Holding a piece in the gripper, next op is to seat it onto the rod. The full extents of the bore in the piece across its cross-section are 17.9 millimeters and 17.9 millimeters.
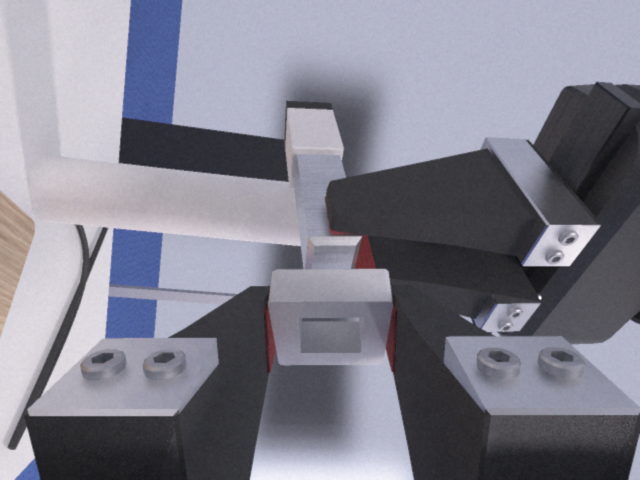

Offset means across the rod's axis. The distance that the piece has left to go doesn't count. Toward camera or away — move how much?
1.5 mm toward the camera.

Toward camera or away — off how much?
1.5 mm away from the camera.

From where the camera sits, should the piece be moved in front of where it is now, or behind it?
in front

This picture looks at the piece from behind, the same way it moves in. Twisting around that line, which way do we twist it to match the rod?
Clockwise.

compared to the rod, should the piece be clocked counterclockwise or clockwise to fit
clockwise

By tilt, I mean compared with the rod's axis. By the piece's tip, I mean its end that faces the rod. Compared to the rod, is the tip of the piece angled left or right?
Right.

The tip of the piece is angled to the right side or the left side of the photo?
It is angled to the right side.

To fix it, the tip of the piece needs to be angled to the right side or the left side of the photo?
It needs to be angled to the left side.

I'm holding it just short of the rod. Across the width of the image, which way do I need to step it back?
To the right.
